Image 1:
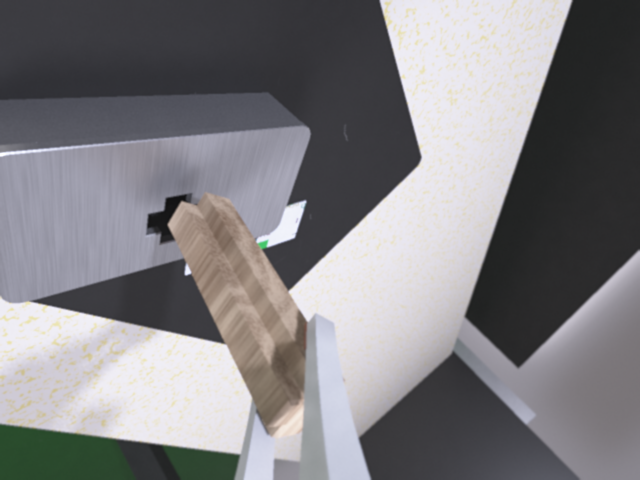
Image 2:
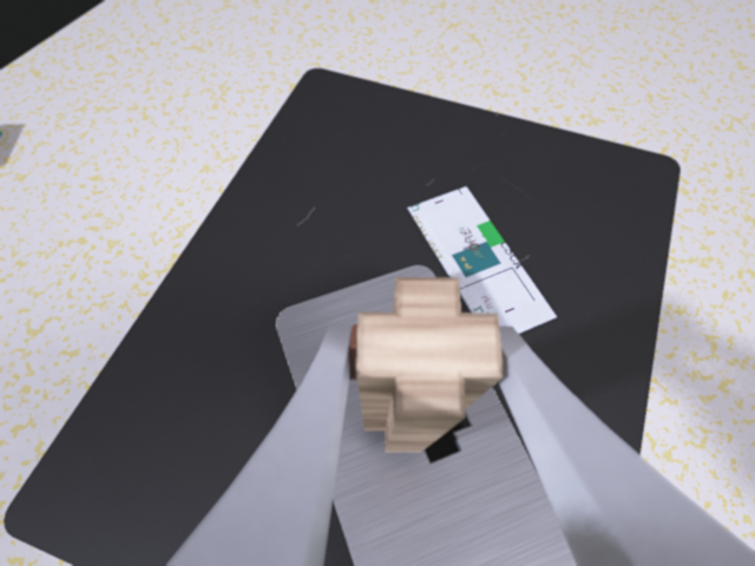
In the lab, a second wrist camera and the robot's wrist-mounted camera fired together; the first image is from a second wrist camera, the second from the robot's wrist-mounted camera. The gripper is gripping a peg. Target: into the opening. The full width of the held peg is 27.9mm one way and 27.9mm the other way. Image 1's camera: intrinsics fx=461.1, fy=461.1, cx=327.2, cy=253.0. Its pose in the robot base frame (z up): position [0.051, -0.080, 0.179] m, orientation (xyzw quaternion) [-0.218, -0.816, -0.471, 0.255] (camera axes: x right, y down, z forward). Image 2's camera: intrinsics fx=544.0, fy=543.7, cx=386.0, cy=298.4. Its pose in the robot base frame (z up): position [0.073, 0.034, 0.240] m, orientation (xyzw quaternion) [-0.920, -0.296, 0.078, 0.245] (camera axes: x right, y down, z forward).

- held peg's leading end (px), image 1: [201, 218]
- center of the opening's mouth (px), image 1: [176, 219]
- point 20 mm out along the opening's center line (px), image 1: [197, 246]
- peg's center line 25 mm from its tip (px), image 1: [221, 254]
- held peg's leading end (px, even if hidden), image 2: [402, 413]
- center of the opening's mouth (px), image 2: [431, 422]
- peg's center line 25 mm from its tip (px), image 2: [406, 403]
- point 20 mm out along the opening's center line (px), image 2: [435, 405]
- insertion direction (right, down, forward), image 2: [0.00, 0.50, 0.87]
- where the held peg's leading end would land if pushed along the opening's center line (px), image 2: [401, 424]
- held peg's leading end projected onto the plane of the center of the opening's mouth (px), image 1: [186, 199]
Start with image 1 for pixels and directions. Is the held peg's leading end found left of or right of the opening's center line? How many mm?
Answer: 9 mm right
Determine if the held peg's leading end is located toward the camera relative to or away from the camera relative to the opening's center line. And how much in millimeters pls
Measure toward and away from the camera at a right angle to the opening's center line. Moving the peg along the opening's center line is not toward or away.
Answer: 7 mm toward
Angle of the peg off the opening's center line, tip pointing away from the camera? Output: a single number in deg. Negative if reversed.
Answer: +8
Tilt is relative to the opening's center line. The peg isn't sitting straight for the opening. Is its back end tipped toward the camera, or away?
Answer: Toward
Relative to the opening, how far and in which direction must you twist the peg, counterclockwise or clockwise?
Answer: Twist it 21° counterclockwise.
